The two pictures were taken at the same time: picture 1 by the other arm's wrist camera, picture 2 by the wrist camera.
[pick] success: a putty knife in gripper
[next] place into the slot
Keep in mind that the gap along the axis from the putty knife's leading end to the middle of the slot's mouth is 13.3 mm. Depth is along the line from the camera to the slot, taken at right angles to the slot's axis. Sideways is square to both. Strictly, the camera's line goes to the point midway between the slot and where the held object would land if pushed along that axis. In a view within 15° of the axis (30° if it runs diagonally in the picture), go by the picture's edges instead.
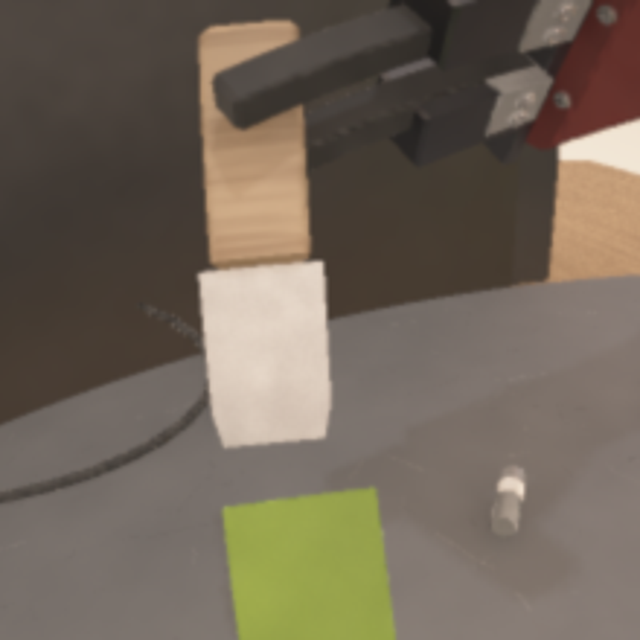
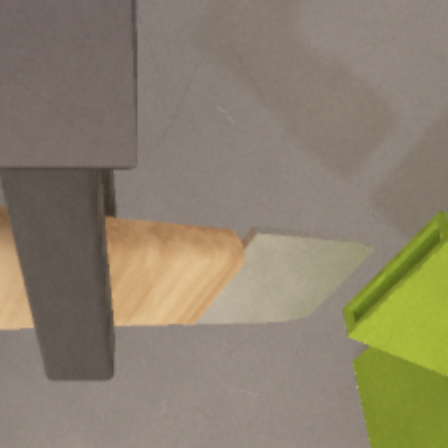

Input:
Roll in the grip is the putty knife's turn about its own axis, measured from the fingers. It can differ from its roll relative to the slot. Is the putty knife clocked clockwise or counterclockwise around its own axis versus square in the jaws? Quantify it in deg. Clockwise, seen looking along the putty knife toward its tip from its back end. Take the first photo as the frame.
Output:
counterclockwise, 0.6 deg
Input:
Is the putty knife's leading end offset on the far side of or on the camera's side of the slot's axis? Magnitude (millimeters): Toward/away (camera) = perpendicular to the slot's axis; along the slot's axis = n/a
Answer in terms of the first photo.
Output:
camera's side, 4.3 mm
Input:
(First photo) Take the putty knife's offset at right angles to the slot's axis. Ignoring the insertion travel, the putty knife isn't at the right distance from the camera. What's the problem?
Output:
It's too close to the camera.
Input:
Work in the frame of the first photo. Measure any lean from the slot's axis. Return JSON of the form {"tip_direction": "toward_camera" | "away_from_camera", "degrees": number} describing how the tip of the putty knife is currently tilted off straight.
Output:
{"tip_direction": "away_from_camera", "degrees": 26.1}
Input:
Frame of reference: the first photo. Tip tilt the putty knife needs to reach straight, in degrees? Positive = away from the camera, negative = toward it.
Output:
-26.1°
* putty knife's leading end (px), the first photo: (274, 441)
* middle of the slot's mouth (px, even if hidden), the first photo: (299, 500)
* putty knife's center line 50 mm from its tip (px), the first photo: (258, 220)
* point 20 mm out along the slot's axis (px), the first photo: (289, 417)
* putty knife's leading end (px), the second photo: (339, 282)
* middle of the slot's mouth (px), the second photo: (390, 277)
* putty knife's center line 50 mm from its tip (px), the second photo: (174, 277)
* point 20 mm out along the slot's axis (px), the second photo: (324, 247)
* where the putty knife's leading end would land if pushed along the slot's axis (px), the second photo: (382, 301)
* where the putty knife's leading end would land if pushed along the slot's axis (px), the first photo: (281, 499)
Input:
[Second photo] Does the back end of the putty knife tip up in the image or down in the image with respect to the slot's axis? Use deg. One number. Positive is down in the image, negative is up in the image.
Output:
11.7
